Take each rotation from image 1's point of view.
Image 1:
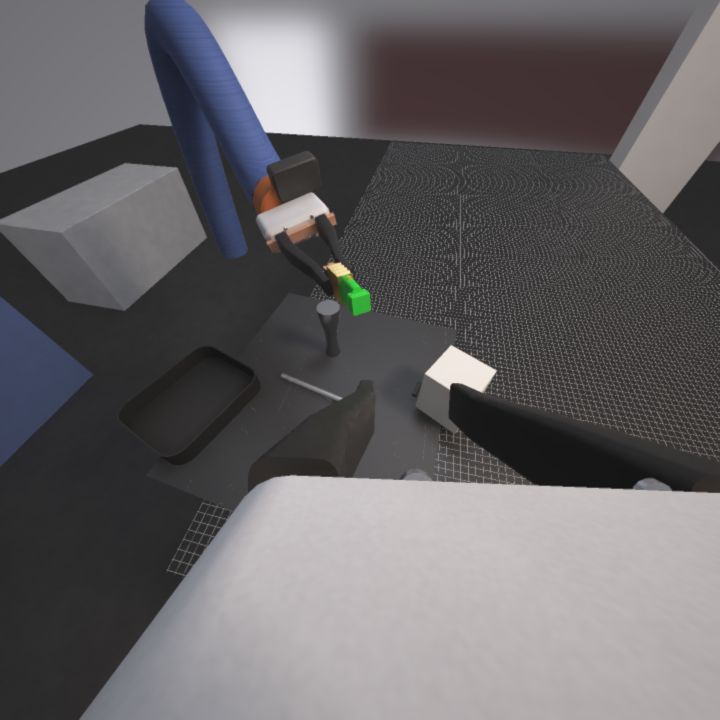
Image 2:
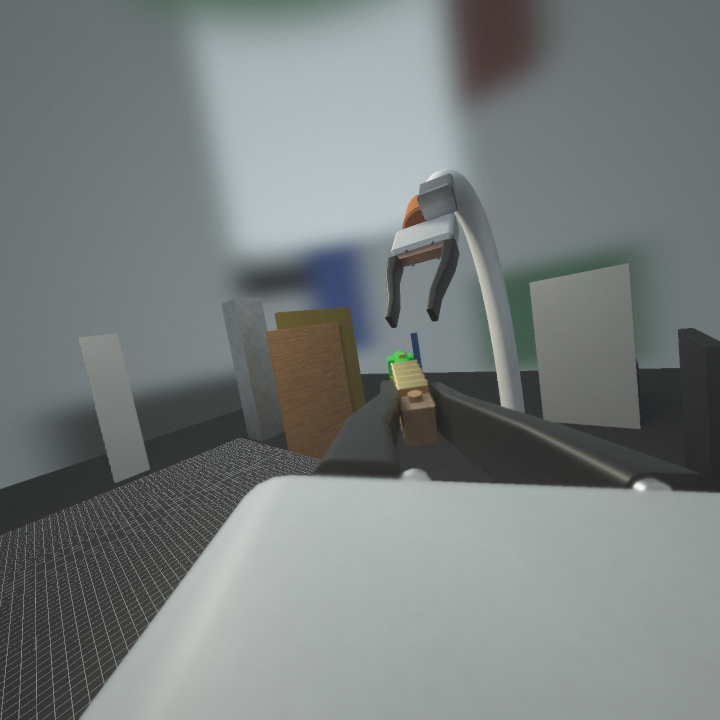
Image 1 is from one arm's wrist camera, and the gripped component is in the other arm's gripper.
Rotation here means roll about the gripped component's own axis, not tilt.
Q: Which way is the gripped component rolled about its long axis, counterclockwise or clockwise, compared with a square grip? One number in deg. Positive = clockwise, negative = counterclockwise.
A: 11
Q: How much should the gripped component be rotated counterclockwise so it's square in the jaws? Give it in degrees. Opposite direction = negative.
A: 11
